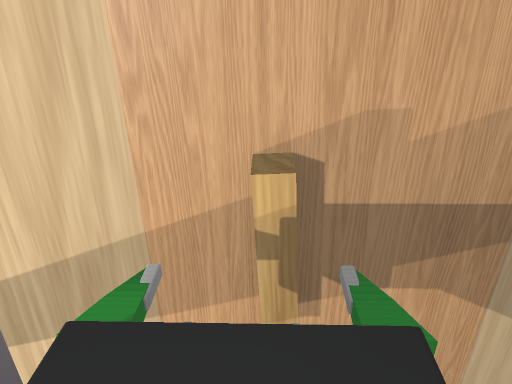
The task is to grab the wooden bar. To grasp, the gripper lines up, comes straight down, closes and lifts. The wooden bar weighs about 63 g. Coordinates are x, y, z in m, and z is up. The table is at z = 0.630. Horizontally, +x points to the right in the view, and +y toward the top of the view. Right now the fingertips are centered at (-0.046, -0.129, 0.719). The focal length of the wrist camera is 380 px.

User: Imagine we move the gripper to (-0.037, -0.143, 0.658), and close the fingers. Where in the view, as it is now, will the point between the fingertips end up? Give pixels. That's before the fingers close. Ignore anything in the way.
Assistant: (269, 224)

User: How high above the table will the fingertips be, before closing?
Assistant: 0.028 m

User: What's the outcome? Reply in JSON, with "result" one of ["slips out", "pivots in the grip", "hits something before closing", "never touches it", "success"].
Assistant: {"result": "success"}
